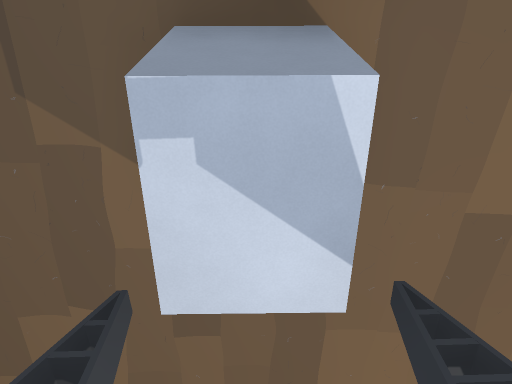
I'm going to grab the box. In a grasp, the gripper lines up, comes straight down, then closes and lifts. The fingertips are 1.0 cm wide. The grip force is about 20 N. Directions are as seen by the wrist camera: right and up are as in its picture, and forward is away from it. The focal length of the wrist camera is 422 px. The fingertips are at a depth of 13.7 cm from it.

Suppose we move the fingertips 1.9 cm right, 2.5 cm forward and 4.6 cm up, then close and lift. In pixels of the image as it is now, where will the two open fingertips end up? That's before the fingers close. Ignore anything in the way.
(199, 164) and (420, 156)

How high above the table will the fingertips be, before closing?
4.7 cm

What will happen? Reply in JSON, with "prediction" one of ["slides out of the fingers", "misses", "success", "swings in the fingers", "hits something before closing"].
{"prediction": "hits something before closing"}

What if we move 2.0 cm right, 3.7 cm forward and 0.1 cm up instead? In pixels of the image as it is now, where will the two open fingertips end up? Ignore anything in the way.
(205, 276) and (411, 269)
